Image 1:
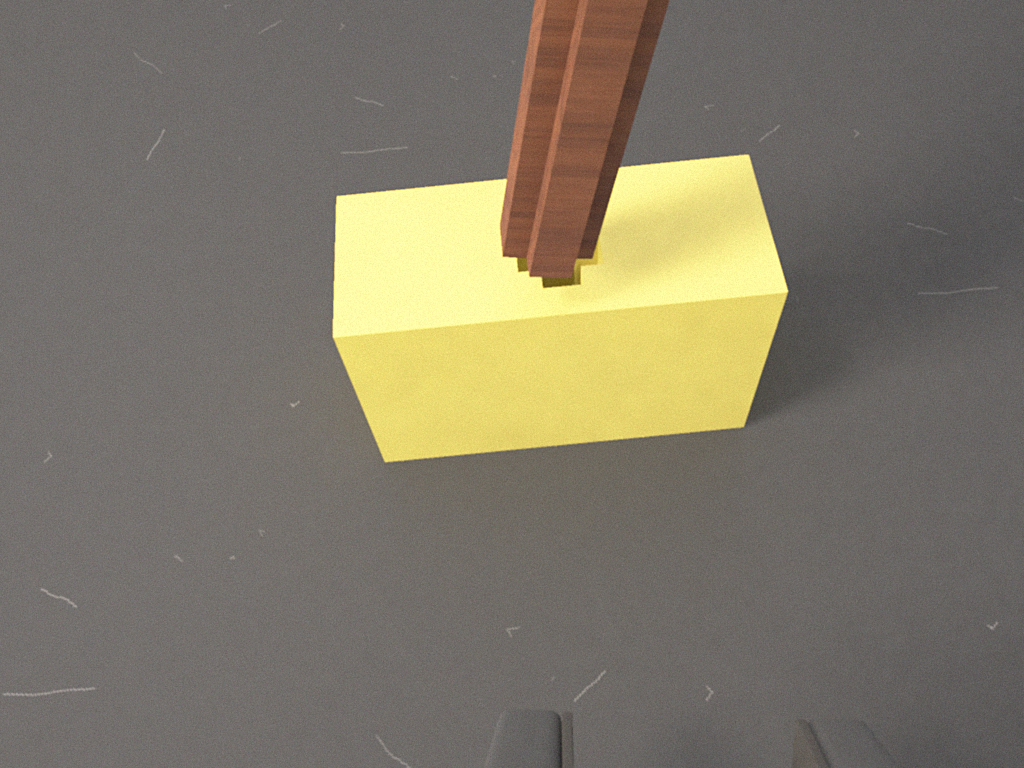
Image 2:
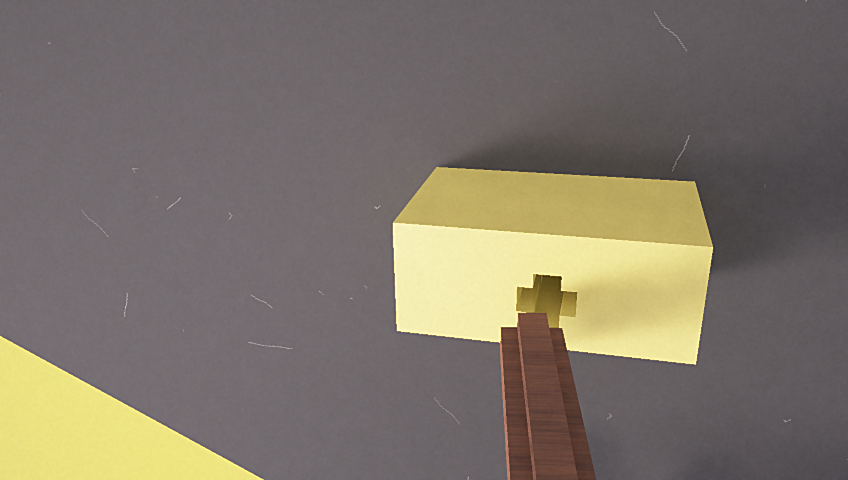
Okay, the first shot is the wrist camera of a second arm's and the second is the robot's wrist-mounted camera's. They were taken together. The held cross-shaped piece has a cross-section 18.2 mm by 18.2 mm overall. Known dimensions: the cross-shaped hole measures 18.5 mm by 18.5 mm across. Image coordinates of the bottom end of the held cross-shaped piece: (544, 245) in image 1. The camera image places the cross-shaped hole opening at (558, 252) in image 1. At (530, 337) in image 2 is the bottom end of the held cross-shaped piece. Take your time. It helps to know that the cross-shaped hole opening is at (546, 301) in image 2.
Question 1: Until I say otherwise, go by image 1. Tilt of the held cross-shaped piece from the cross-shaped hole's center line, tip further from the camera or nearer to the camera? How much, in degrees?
Nearer, 2°
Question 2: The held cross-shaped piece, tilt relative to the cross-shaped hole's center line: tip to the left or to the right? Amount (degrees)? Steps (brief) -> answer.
Tip at (544, 245)
50 mm back along its center line: (592, 36)
If it were straight, that would be at (534, 41)
The difference has a component of 57.9 px to the right
At about 6.42 px/mm, that's 57.9 / 6.42 = 9.0 mm
Its rear end leans asin(9.0 / 50) = 10° that way, so its tip points to the left
Answer: Left, 10°
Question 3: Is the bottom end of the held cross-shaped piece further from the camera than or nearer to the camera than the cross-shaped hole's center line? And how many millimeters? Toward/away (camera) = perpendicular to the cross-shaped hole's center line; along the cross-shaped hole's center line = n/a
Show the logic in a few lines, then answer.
Image 1: tip at (544, 245), cross-shaped hole at (558, 252)
Image 2: tip at (530, 337), cross-shaped hole at (546, 301)
Let g be the gap along the axis, d the offset away from image 1's camera, and s the offset to the right in image 1
s ≈ -2.8 mm
In image 1 it looks 1.5 mm out along the axis: 0.62 g + 0.78 d + 0.01 s = 1.5
In image 2 it looks 11.6 mm out along the axis: 0.47 g - 0.88 d - 0.06 s = 11.6
Solving: g = 11.2 mm, d = -7.0 mm
Answer: Nearer, 7.0 mm
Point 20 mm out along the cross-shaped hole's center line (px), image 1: (556, 188)
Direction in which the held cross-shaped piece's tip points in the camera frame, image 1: [-0.12, 0.53, 0.84]
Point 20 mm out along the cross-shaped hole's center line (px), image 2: (539, 334)
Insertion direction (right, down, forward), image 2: [0.25, -0.38, 0.89]
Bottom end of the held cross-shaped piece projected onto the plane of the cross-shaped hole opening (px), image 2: (534, 320)
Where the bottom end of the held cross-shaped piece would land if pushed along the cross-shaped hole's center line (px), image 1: (546, 279)
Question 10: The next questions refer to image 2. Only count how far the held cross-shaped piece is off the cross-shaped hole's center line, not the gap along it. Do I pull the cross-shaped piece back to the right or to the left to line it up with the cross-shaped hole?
right
